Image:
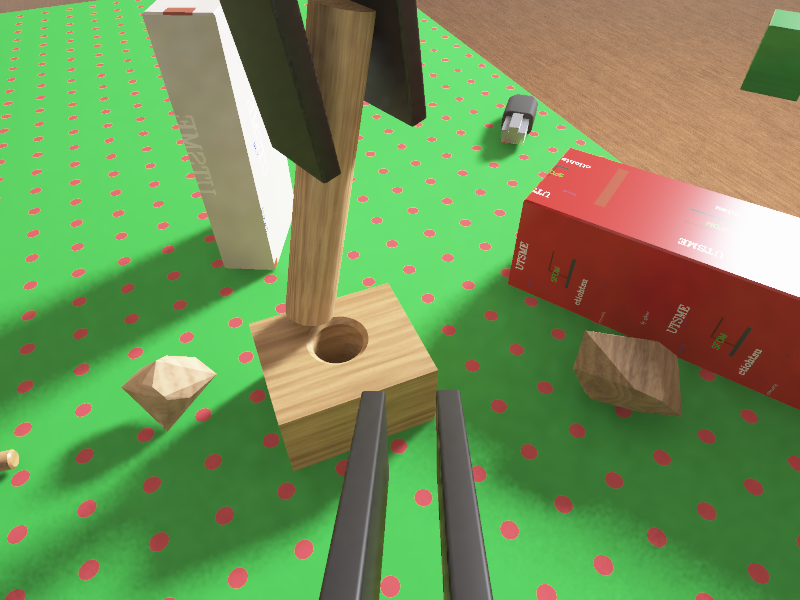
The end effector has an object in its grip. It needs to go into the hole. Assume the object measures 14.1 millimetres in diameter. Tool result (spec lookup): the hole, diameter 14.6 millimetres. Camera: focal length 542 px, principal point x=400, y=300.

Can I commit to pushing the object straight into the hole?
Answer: Not yet. Swing the object's tail end 12.7° left and 7.3° toward the camera, pivoting on its tip. Move the object 6.4 mm right and 9.6 mm toward the camera. Then slide it straight in.
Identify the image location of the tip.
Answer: x=309, y=310
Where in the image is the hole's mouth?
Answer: x=337, y=339
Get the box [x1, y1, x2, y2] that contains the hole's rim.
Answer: [311, 320, 363, 360]
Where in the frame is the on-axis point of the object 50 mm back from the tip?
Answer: x=327, y=146
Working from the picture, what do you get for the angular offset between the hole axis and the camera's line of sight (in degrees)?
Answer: 40.1°
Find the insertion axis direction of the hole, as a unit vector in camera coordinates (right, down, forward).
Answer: [0.01, 0.69, 0.72]
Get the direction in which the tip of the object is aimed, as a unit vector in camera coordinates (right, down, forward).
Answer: [-0.18, 0.79, 0.58]
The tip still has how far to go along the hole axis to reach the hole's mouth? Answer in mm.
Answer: 3.6 mm
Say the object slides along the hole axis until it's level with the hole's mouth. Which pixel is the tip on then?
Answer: x=311, y=318
